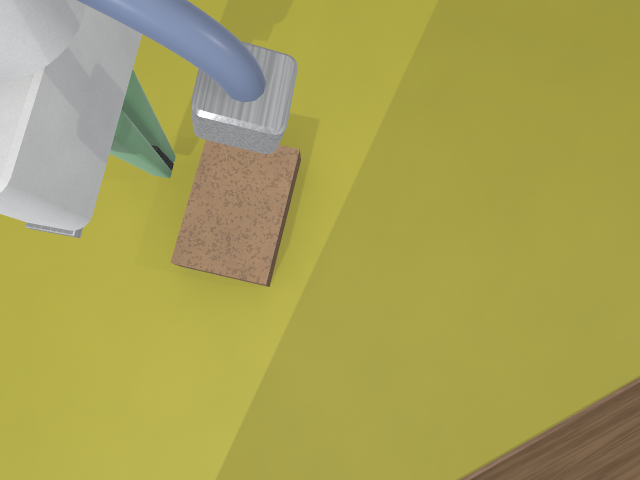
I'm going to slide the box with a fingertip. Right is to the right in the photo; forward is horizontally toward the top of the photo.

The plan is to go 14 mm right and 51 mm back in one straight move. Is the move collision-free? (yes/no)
no
